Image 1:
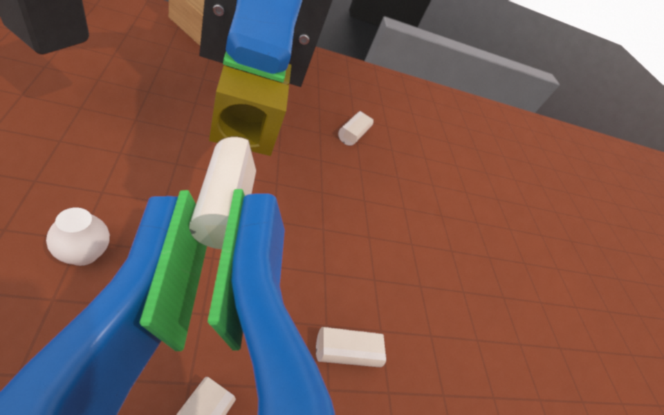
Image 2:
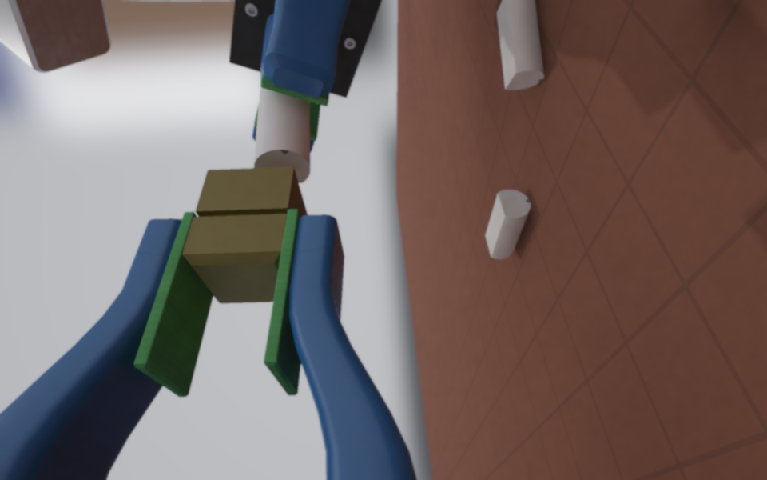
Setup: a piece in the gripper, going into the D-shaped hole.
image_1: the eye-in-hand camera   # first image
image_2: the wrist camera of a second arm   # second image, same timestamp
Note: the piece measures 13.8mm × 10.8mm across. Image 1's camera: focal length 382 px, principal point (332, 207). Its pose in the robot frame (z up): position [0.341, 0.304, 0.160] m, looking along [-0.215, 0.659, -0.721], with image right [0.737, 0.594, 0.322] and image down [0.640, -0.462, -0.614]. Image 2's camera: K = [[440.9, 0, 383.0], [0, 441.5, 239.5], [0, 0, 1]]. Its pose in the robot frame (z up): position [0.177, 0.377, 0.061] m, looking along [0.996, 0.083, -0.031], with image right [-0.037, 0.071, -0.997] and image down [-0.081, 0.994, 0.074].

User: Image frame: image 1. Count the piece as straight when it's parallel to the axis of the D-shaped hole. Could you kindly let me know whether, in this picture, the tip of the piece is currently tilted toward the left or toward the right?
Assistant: The tip is tilted toward the right.

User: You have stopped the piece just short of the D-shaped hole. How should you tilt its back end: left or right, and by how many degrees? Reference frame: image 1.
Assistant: Right, 2°

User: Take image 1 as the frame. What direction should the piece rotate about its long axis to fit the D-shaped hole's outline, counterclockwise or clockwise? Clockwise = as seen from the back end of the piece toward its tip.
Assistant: clockwise

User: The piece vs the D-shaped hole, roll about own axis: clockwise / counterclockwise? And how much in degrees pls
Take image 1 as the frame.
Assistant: counterclockwise, 23 degrees

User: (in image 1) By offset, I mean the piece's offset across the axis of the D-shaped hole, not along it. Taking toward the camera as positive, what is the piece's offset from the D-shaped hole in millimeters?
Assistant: -3.9 mm

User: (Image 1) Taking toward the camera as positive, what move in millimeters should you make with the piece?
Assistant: 3.9 mm

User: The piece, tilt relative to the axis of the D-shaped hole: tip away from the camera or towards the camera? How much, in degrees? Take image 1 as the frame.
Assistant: away, 5 degrees

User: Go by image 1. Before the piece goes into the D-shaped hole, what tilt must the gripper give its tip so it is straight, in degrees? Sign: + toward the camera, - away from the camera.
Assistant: +5°
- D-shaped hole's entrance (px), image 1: (245, 126)
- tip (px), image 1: (238, 156)
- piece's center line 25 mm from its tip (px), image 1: (221, 223)
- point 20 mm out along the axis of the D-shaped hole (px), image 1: (235, 178)
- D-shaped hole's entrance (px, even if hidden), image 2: (262, 196)
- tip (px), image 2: (282, 169)
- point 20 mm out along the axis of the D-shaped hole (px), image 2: (273, 139)
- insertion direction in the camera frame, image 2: [0.01, 0.82, -0.58]
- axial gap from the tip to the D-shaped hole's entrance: 8.5 mm
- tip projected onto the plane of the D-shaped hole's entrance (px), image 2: (278, 195)
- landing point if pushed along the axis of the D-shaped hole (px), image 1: (242, 135)

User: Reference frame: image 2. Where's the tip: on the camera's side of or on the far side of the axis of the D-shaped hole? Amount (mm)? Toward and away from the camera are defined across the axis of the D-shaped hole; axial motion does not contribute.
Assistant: camera's side, 1.6 mm

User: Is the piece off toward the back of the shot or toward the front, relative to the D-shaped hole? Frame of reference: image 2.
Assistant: Toward the front
